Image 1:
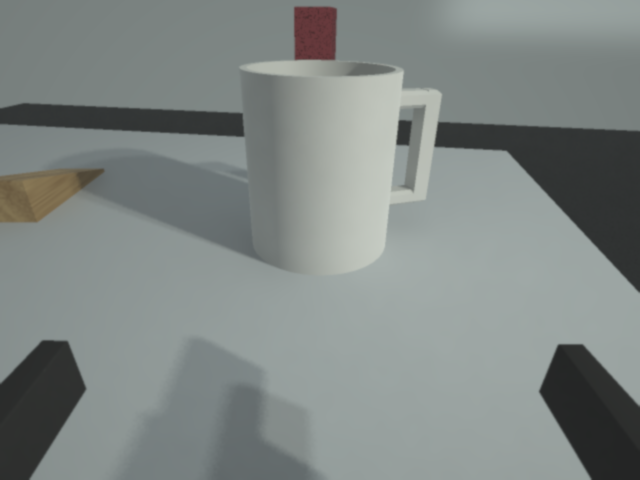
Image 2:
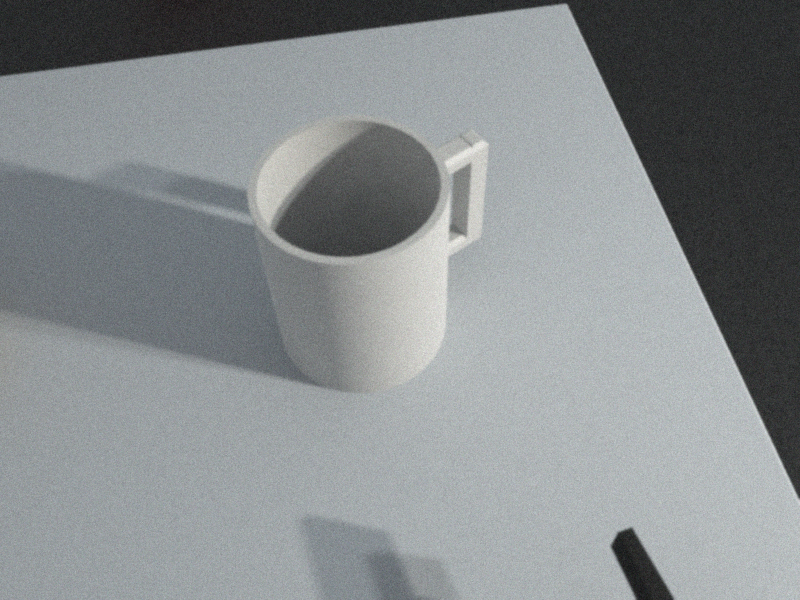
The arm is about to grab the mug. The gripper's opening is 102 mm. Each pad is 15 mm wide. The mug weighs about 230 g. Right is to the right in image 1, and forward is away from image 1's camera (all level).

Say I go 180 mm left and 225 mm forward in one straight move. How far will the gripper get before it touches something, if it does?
All the way
